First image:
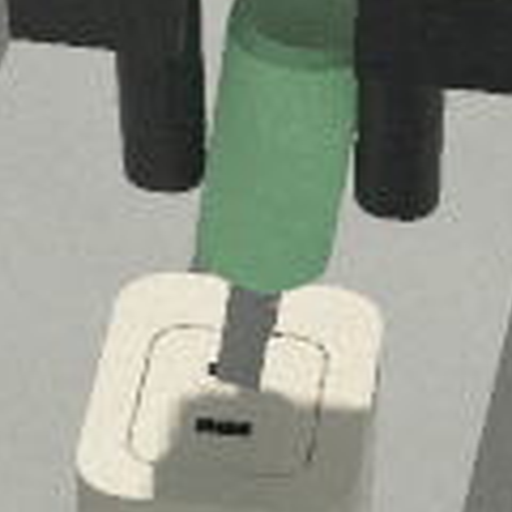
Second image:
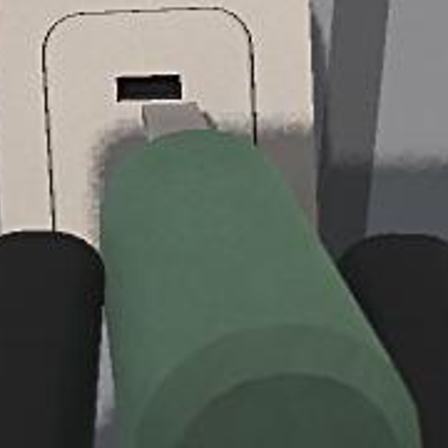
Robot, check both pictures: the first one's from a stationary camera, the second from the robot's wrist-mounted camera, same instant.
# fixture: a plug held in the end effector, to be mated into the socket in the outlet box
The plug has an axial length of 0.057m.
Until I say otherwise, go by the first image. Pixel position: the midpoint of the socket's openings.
(229, 399)
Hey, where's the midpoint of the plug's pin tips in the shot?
(244, 356)
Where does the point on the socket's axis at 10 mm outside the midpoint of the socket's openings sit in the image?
(230, 343)
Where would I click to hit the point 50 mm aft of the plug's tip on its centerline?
(296, 54)
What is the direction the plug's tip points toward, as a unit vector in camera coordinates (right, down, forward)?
[-0.14, 0.72, 0.68]
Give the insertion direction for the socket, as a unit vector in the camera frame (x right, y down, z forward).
[-0.02, 0.74, 0.68]
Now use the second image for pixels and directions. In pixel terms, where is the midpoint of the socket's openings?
(151, 138)
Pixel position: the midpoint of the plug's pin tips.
(169, 162)
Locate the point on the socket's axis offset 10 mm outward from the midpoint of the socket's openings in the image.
(151, 170)
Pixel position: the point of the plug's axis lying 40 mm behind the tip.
(233, 359)
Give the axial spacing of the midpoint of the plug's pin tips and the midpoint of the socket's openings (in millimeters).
7.9 mm
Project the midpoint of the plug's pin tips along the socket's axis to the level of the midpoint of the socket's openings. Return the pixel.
(168, 137)
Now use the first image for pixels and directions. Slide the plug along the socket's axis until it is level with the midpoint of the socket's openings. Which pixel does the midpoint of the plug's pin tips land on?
(243, 400)
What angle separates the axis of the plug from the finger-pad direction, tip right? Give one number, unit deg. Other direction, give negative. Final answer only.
-6
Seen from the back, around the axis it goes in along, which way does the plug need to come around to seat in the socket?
Counterclockwise
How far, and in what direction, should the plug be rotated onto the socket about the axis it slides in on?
3 degrees counterclockwise
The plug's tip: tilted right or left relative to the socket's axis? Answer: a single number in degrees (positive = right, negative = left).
-6
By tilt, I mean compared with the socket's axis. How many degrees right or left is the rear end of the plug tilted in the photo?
6° right.
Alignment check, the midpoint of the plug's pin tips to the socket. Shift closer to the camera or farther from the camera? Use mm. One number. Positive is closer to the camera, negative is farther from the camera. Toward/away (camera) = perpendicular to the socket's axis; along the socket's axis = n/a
-0.2
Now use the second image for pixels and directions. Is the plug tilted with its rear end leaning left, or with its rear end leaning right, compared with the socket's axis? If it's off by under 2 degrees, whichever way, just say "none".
right
